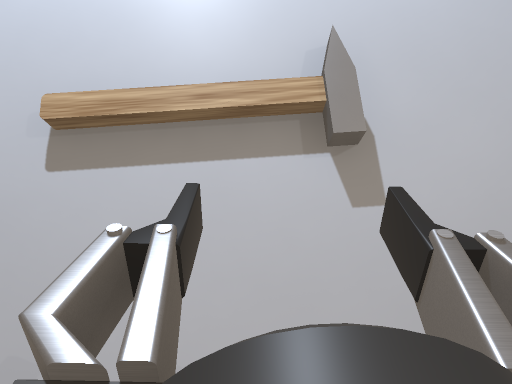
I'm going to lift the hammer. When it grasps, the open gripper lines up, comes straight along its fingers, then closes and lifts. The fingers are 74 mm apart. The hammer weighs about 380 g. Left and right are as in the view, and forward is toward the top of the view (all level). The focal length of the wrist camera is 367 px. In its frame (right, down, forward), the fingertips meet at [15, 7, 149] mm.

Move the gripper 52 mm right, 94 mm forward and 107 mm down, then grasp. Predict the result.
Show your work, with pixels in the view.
Open fingertips: [295, 122] and [393, 124]
Their height above the table: 13 mm
Way in: clear.
The fingers overlap it by 17 mm from their tips.
Width at the pads: 25 mm
Once gripped, the pads press on it head-on.
Weight: about 380 g
Center of mass: [318, 96]
The pads can hold that.
Answer: It's held firmly, and lifts cleanly.

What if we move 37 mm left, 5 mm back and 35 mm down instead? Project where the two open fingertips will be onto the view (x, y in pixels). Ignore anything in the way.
[135, 234] and [285, 236]

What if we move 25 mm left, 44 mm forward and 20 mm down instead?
[159, 131] and [309, 133]

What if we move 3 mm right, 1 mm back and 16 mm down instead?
[212, 217] and [378, 220]
